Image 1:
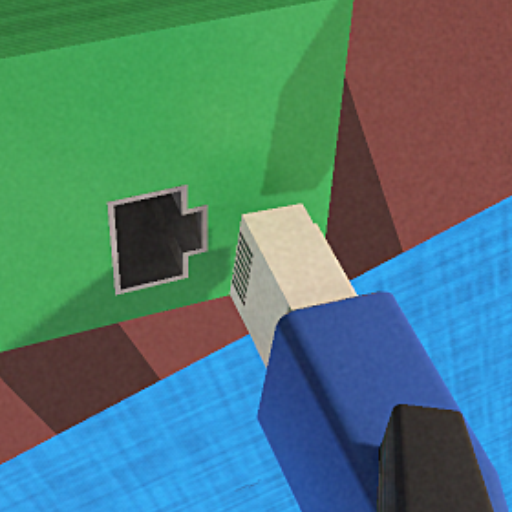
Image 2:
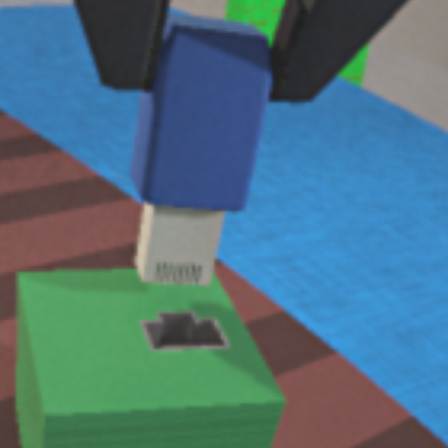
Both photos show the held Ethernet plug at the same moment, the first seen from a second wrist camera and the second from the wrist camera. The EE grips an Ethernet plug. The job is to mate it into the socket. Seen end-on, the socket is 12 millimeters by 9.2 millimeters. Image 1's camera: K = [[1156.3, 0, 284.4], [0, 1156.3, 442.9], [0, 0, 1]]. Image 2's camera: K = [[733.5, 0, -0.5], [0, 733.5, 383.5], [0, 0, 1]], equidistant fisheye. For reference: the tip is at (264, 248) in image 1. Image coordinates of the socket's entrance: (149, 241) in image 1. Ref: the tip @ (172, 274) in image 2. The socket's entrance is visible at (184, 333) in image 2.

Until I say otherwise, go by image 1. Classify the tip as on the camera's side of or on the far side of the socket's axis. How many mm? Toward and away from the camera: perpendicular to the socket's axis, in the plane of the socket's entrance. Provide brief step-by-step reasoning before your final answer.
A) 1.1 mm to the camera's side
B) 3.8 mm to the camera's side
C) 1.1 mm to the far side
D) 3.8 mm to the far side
Image 1: tip at (264, 248), socket at (149, 241)
Image 2: tip at (172, 274), socket at (184, 333)
Let g be the gap along the axis, d the offset away from image 1's camera, and s the offset to the right in image 1
s ≈ 10.4 mm
In image 1 it looks 5.4 mm out along the axis: 0.73 g + 0.69 d - 0.04 s = 5.4
In image 2 it looks -3.9 mm across the axis (right is positive): 0.76 d - 0.65 s = -3.9
Solving: g = 4.4 mm, d = 3.8 mm
Answer: D

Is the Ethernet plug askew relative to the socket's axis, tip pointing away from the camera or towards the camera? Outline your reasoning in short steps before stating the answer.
If it were straight, the Ethernet plug would be seen about 49° from end-on
It's seen about 52° from end-on
Its back end leans 52 - 49 = 3° away from the camera, so its tip points towards the camera
Answer: towards

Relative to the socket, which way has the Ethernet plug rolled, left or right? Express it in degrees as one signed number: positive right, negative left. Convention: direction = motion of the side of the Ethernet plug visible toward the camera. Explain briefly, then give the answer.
Across its tip, its midline runs from (224, 255) to (302, 240)
Matched to the socket, that would run from (224, 258) to (302, 238)
So it's rolled about 4° right
Answer: +4

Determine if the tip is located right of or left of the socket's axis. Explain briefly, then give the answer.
Tip at (264, 248), socket at (149, 241)
Gap along the axis ≈ 4.4 mm
Pushed straight in, it lands at (249, 220)
Its miss has a component of 98.6 px right
Scale that way ≈ 9.51 px/mm
Offset = 98.6 / 9.51 = 10.4 mm
Answer: right
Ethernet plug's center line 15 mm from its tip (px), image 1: (320, 355)
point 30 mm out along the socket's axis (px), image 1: (252, 466)
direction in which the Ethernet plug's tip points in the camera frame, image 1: [-0.38, -0.79, 0.49]
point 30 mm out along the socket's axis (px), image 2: (213, 159)
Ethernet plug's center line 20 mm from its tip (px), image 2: (191, 164)
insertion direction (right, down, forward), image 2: [0.00, 0.77, 0.64]
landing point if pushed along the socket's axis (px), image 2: (168, 296)

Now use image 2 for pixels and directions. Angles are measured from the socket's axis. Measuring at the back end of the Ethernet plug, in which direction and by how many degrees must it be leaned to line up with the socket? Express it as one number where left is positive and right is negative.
+2°
